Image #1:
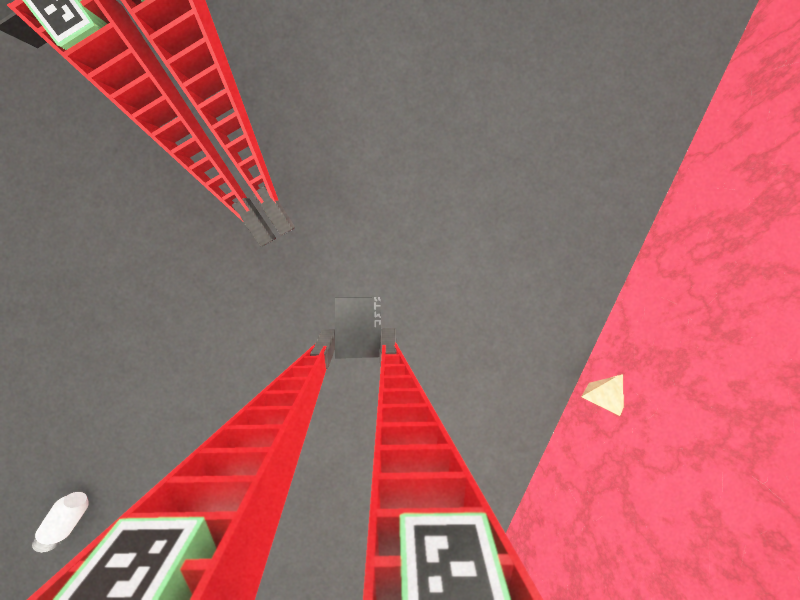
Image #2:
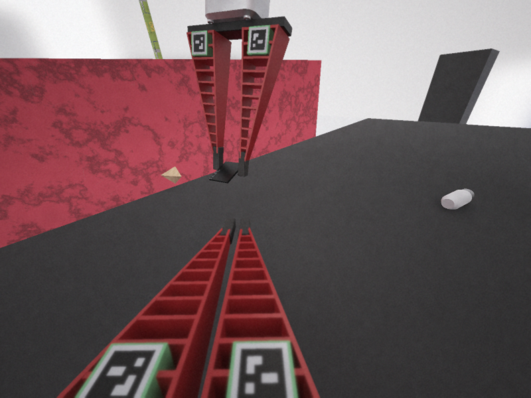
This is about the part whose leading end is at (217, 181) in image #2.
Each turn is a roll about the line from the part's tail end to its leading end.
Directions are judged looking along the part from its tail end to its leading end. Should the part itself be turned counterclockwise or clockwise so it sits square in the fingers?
counterclockwise

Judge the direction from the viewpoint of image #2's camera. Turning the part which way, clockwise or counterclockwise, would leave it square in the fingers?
clockwise

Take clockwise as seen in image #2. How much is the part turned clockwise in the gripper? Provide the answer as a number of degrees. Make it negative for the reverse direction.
-7
